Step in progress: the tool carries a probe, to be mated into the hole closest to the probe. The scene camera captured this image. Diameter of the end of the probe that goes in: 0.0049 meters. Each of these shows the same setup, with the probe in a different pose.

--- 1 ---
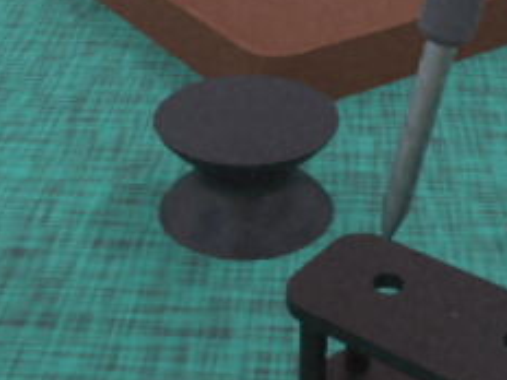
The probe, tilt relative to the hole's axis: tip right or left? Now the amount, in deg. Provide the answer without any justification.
Left, 11.5°
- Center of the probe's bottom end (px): [384, 245]
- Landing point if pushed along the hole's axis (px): [381, 293]
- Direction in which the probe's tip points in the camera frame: [-0.22, 0.94, 0.26]

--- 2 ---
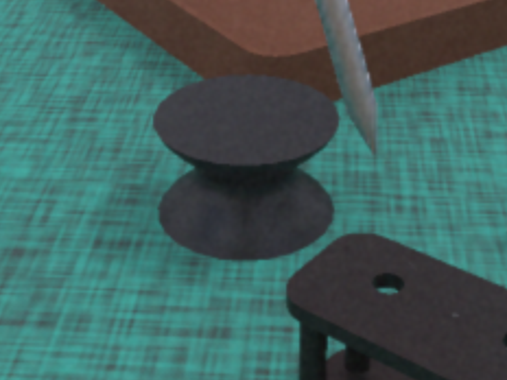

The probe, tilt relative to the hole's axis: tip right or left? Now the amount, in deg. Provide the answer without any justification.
Right, 18.2°
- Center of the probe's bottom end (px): [374, 153]
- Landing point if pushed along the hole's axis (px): [367, 310]
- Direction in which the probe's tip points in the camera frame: [0.27, 0.96, 0.09]

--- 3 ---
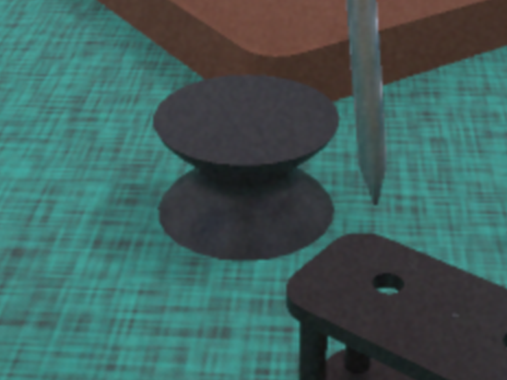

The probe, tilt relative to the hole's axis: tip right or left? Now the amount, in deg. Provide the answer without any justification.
Right, 6.3°
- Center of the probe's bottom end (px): [375, 204]
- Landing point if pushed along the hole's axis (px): [372, 279]
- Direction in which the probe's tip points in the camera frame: [0.08, 0.97, 0.23]

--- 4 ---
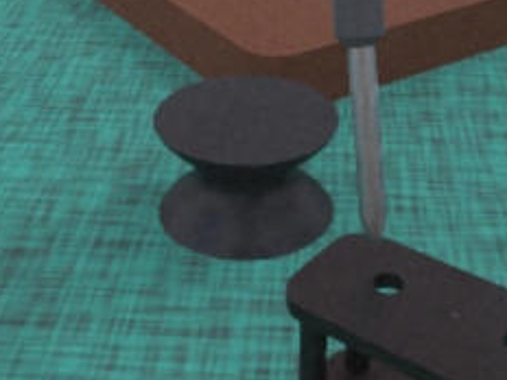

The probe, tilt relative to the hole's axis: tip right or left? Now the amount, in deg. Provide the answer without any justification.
Right, 7.1°
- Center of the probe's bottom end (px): [376, 257]
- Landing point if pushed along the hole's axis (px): [375, 268]
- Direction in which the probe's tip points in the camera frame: [0.07, 1.00, 0.02]

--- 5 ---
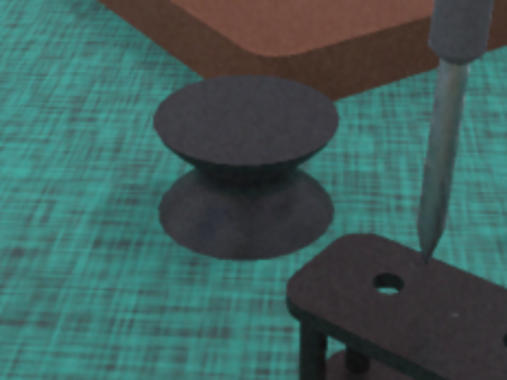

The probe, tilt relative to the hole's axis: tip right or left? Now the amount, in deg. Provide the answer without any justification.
Left, 4.0°
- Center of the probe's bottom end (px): [425, 264]
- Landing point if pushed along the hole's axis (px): [422, 298]
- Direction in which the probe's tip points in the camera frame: [-0.09, 0.95, 0.29]

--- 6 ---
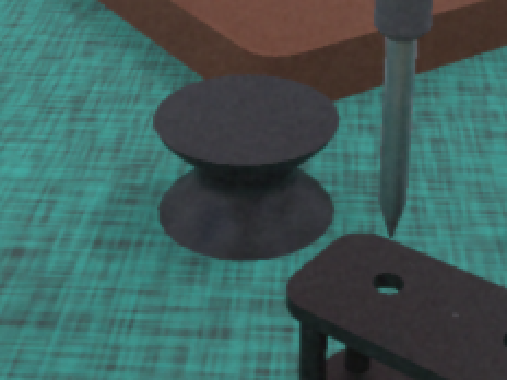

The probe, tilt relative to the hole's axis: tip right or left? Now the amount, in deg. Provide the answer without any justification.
0.0°
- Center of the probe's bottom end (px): [390, 236]
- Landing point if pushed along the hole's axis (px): [388, 283]
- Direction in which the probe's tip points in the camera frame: [-0.02, 0.94, 0.34]

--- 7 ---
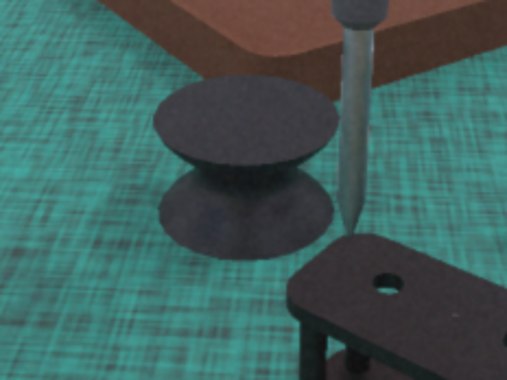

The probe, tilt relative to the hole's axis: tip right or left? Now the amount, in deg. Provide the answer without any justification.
Left, 0.1°
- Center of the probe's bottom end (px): [349, 239]
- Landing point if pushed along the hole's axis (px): [347, 292]
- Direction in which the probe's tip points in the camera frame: [-0.03, 0.97, 0.23]

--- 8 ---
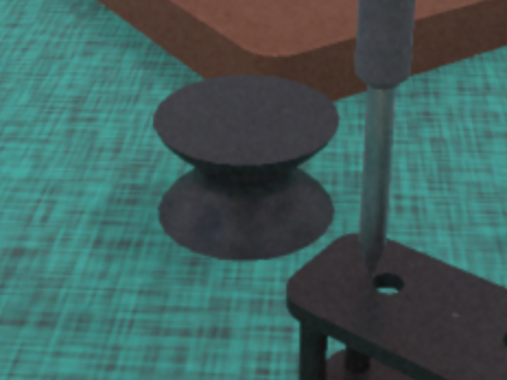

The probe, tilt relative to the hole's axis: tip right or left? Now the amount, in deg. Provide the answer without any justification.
Left, 0.5°
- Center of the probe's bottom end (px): [370, 276]
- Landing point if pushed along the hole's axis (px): [370, 276]
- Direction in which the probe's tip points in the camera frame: [-0.03, 0.94, 0.33]
